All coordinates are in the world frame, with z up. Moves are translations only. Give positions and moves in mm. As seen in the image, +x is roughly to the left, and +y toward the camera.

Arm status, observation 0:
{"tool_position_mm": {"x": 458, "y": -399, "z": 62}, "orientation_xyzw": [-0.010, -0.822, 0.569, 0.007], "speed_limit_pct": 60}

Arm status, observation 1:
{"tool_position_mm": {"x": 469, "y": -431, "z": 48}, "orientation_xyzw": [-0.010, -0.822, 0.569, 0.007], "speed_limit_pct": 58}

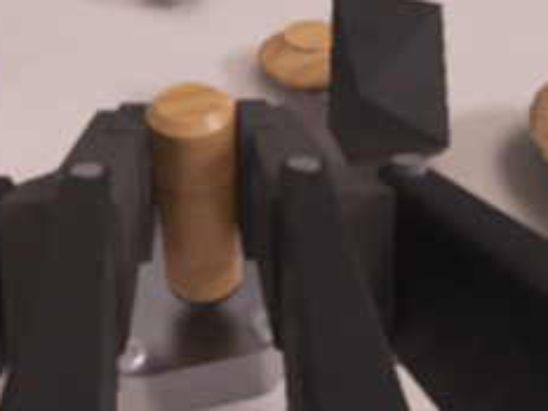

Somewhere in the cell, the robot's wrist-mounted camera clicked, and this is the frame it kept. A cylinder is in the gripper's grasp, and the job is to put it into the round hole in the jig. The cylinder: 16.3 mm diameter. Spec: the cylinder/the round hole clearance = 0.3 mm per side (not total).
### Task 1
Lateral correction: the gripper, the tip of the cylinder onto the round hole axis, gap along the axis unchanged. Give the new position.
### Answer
{"x": 469, "y": -438, "z": 48}

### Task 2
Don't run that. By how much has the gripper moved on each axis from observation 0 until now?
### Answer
{"x": 11, "y": -32, "z": -14}

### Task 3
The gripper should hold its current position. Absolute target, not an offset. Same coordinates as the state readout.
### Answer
{"x": 469, "y": -431, "z": 48}
